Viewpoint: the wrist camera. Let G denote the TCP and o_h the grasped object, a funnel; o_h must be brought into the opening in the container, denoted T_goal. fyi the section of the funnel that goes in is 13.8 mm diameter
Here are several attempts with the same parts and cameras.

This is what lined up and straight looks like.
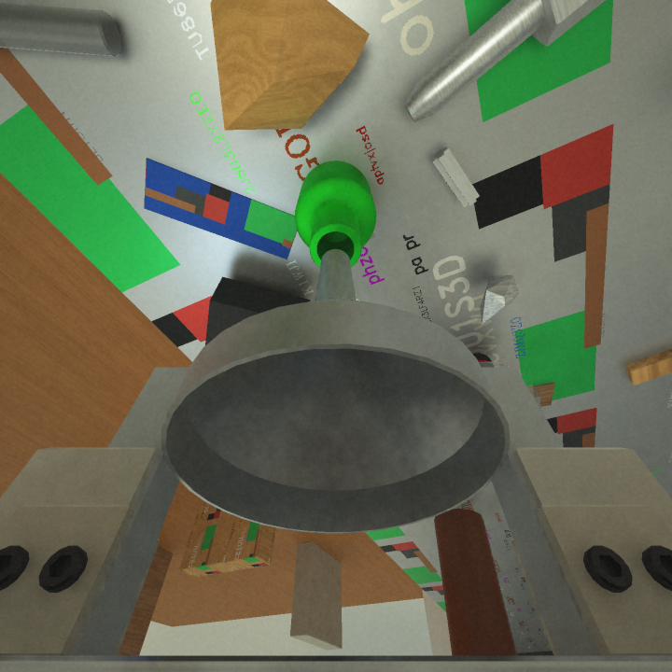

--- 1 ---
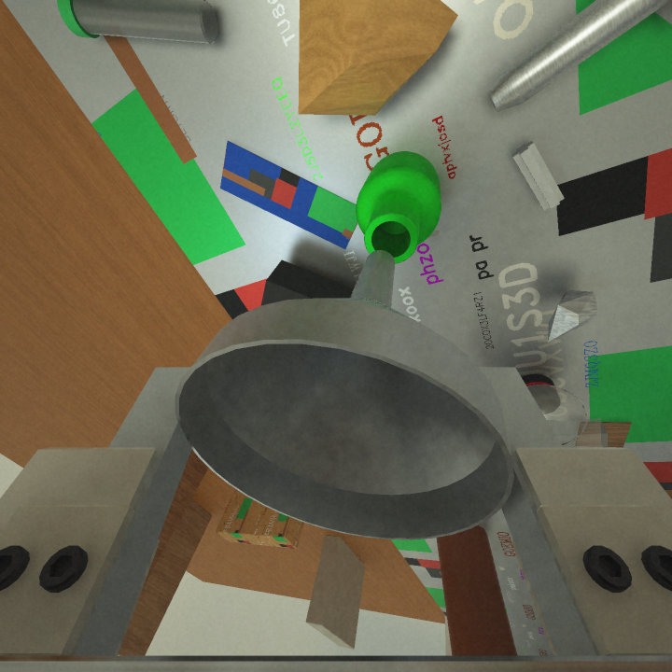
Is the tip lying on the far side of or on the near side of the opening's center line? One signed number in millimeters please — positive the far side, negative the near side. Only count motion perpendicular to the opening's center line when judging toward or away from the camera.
4.6
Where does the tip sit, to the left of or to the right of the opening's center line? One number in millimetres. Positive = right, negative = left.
-1.8
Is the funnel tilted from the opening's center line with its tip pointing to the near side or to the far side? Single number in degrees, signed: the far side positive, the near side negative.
0.0
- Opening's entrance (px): (390, 240)
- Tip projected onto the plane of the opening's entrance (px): (383, 249)
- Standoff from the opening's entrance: 12.2 mm

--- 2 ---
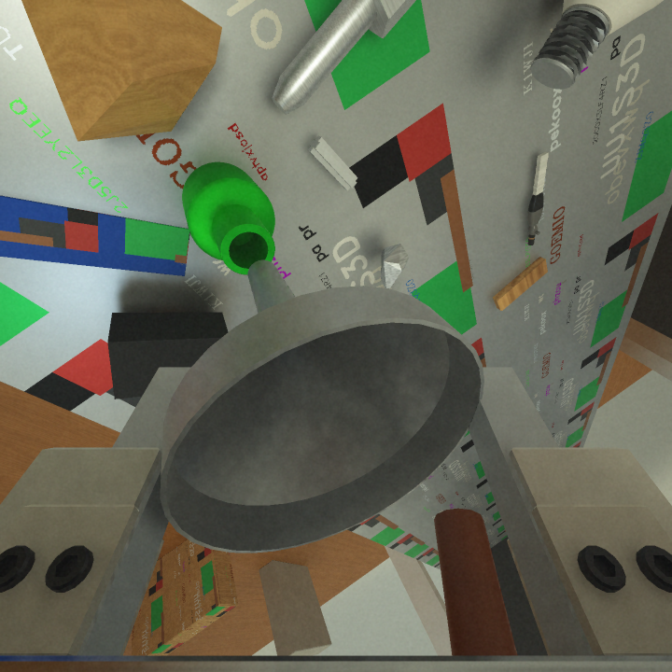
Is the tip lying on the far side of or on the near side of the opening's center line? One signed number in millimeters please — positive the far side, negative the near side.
4.4
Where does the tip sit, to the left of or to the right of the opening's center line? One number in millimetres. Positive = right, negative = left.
0.4
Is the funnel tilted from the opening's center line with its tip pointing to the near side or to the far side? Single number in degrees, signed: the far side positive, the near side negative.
3.2
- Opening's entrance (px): (248, 250)
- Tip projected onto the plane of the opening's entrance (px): (254, 259)
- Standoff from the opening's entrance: 12.9 mm

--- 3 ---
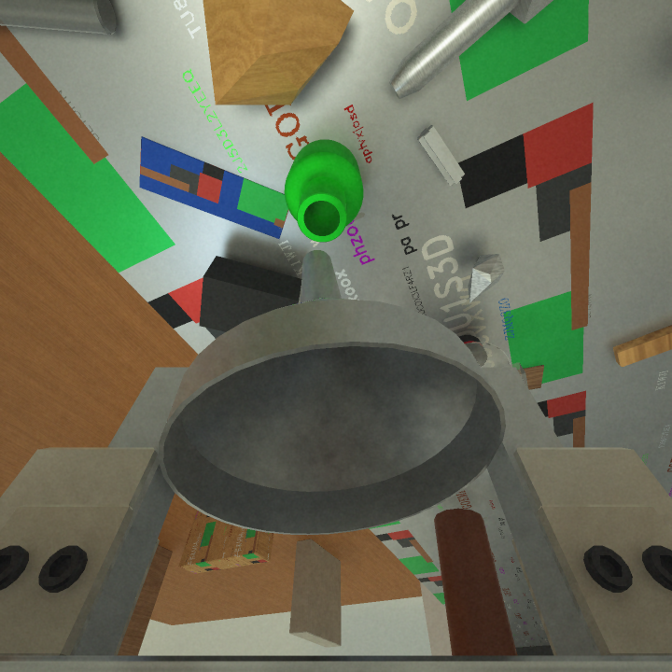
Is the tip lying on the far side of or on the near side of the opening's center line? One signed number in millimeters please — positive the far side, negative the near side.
8.2
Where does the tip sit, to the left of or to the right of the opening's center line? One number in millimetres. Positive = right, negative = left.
-0.3
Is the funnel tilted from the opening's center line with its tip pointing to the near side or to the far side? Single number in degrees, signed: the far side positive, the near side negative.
0.8
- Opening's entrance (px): (321, 219)
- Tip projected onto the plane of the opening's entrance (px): (319, 237)
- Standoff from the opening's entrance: 24.6 mm

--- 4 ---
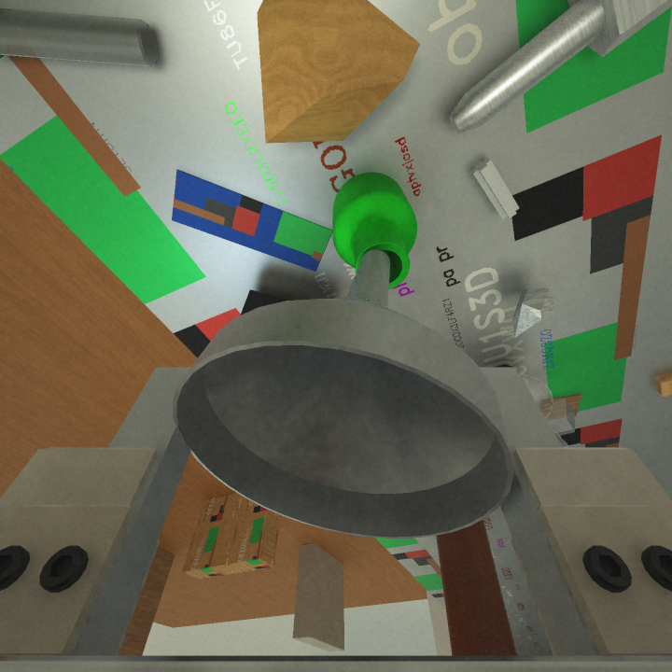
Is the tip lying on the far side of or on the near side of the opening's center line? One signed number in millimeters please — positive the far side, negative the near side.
-4.4
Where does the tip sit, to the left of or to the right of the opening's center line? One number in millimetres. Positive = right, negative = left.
-2.2
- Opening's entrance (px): (382, 268)
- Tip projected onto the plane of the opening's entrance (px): (374, 259)
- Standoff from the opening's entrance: 2.9 mm

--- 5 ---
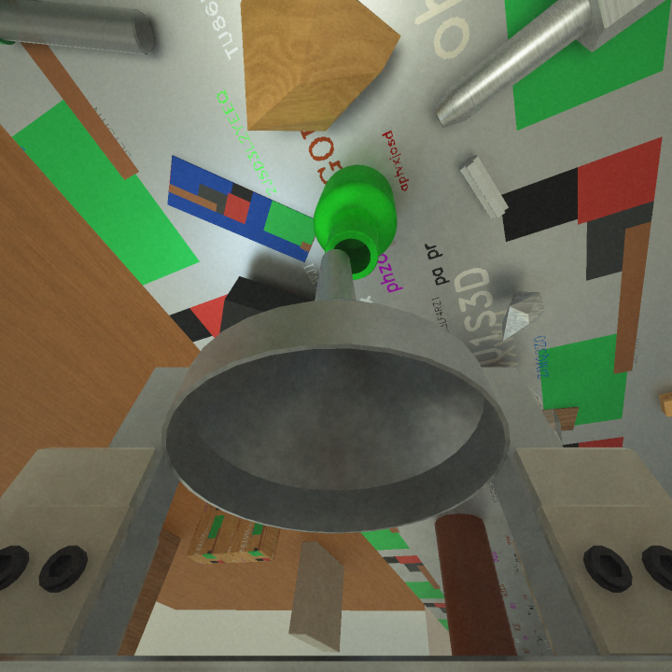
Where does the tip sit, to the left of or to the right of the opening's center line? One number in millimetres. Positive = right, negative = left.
-5.7
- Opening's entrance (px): (351, 257)
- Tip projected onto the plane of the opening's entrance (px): (336, 255)
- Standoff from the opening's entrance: 6.1 mm

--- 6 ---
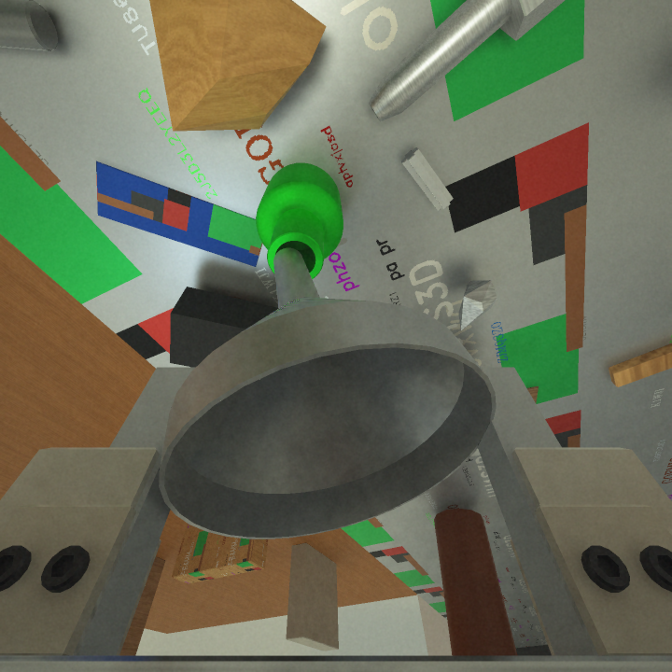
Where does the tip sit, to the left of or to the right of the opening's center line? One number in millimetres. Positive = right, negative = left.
-2.5
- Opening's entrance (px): (295, 259)
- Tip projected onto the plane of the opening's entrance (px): (288, 259)
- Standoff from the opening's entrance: 1.3 mm

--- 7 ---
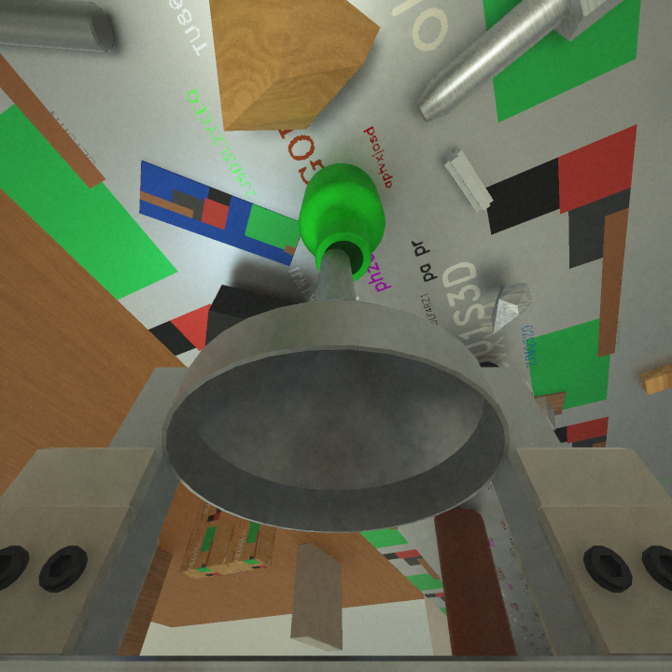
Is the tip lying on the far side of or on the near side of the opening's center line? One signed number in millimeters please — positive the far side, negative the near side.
0.8
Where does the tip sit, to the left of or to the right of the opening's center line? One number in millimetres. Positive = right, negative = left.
-3.0
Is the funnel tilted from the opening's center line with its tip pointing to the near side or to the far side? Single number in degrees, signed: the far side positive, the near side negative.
-0.2
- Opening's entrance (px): (343, 259)
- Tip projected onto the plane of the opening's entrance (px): (335, 261)
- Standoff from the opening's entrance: 0.2 mm
